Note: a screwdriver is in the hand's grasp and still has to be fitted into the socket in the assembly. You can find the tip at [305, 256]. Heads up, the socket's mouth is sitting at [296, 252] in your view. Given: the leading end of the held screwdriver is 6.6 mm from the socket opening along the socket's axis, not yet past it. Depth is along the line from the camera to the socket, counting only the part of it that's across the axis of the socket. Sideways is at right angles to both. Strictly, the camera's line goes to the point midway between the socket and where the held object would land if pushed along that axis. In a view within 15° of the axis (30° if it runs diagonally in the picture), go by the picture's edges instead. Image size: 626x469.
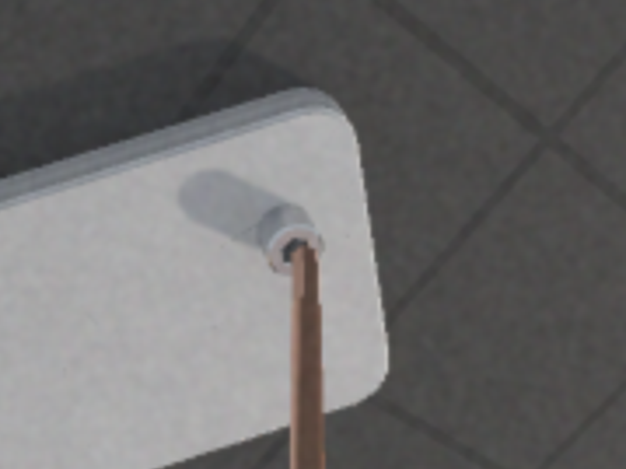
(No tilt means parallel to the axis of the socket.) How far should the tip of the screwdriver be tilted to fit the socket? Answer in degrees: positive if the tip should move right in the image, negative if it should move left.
-15.2°

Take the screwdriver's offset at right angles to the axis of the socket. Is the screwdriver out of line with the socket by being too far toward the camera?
Yes

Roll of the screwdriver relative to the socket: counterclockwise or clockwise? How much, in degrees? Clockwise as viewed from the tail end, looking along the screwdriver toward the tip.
Can't tell exactly from this view: probably between 22.0° clockwise and 12.0° counterclockwise. I'd look again from closer, or from another side.
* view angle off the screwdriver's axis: 32.4°
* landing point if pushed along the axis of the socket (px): [288, 226]
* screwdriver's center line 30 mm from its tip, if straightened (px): [394, 418]
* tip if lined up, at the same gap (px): [312, 283]
